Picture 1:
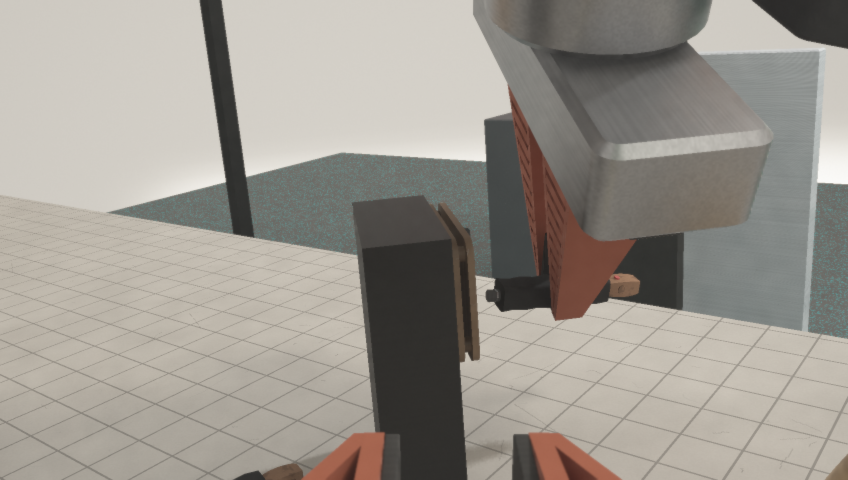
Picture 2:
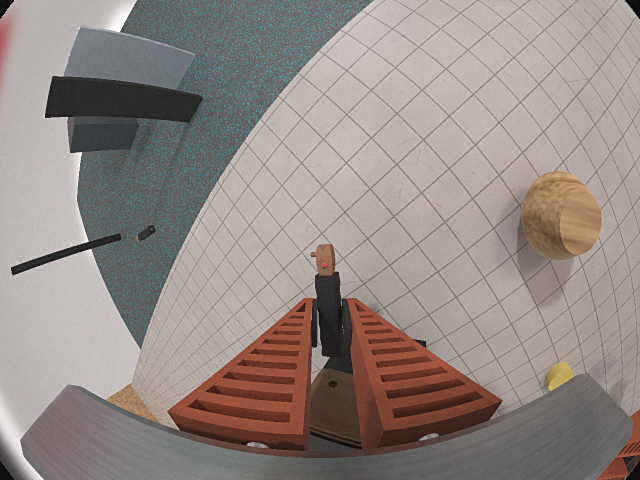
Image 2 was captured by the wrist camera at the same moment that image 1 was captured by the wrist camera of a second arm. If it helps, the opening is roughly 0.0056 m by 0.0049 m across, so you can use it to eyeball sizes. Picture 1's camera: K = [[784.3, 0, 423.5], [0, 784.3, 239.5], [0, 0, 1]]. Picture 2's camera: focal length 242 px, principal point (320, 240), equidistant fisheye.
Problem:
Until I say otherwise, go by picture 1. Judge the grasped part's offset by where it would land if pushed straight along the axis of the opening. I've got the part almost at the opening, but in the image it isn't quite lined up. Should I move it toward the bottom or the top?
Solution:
top

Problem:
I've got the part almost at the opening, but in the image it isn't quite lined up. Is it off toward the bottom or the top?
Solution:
bottom

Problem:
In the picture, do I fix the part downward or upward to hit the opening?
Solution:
Fix it upward in the picture.

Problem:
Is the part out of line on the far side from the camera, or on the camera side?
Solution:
On the far side from the camera, 5.2 mm.

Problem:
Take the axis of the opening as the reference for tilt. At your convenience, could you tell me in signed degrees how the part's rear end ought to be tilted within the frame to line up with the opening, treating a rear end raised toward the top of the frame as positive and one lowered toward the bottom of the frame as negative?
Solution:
+2.0°

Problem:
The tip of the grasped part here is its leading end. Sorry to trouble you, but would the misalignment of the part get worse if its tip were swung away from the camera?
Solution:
No

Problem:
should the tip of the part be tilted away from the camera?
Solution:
yes
